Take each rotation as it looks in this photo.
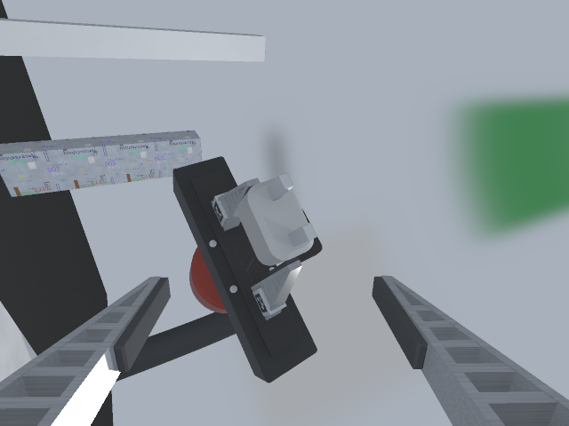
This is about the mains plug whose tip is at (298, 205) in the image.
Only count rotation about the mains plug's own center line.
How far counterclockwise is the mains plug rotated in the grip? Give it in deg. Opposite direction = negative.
0
